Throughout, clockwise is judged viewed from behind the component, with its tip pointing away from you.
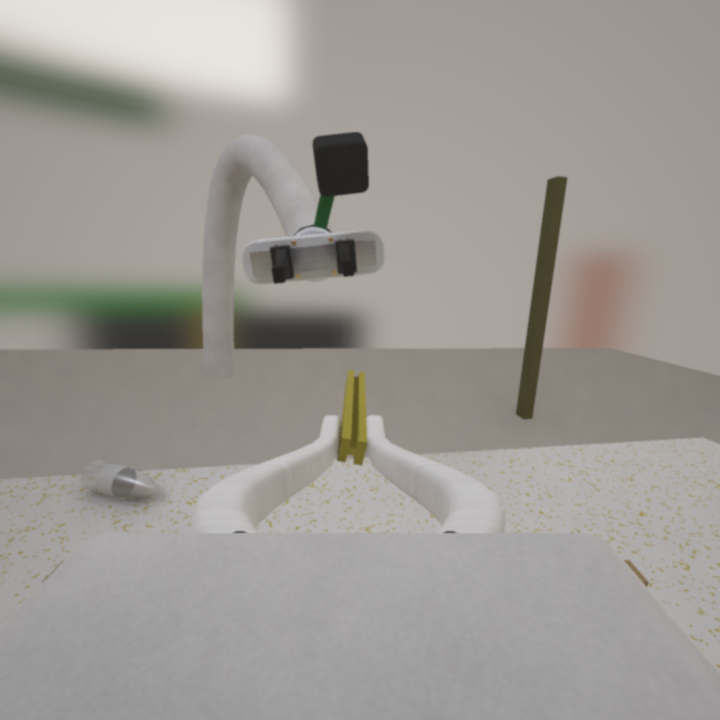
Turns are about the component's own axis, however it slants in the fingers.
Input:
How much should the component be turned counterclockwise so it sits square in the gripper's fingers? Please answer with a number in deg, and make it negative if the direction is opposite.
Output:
12
